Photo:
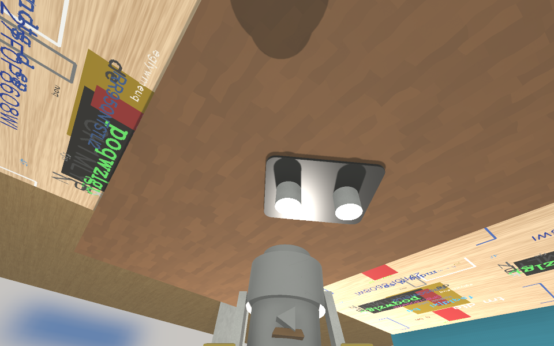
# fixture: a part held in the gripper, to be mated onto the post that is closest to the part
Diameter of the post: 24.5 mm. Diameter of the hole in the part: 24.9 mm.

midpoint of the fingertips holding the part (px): (285, 297)
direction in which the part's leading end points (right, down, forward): [0.06, -0.67, 0.74]
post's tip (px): (288, 206)
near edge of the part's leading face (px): (287, 244)
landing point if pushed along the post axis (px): (288, 196)
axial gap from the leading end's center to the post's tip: 5.71 cm
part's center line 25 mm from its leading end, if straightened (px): (285, 294)
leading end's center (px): (286, 256)
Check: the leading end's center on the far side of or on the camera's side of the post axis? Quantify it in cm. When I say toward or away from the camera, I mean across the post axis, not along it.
1.46 cm to the camera's side
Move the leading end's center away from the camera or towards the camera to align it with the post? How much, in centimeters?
1.46 cm away
